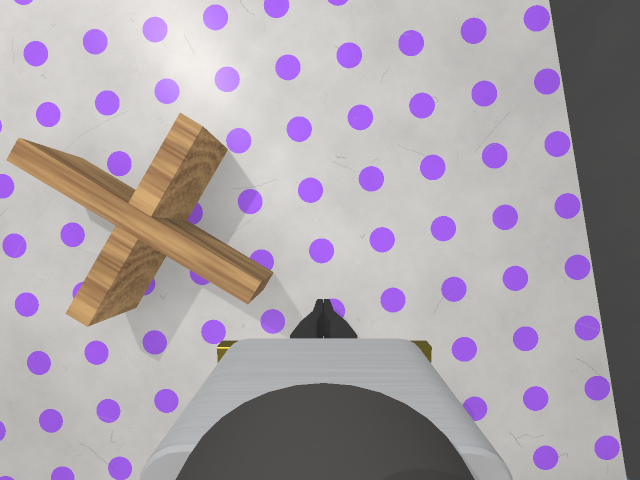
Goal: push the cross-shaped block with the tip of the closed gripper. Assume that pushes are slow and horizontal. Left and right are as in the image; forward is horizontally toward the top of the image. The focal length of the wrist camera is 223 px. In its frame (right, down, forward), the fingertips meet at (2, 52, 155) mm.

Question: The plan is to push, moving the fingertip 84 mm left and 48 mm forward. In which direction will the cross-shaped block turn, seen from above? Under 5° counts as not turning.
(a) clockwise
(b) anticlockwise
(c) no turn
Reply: c
